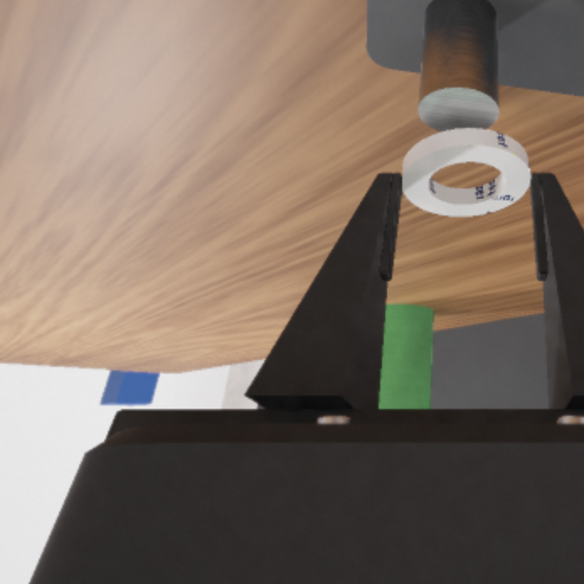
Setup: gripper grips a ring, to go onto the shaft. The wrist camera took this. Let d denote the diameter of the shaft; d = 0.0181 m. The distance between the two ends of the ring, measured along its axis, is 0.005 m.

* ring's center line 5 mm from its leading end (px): (466, 184)
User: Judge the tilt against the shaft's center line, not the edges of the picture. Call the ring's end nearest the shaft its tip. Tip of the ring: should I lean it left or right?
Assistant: Right.
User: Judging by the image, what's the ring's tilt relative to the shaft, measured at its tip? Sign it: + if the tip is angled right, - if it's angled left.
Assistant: -3.9°
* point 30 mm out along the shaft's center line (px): (455, 240)
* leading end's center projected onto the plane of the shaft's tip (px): (465, 156)
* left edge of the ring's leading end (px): (402, 170)
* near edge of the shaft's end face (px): (458, 87)
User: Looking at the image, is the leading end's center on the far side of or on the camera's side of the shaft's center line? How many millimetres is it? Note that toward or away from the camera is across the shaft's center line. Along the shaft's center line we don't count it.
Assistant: 19.6 mm to the far side
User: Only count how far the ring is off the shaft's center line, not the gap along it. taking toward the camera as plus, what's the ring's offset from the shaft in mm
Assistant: -19.6 mm
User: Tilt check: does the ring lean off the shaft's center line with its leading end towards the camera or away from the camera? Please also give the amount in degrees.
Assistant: 7.0° away
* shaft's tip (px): (458, 112)
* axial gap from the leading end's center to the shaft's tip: 3.4 mm
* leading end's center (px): (465, 167)
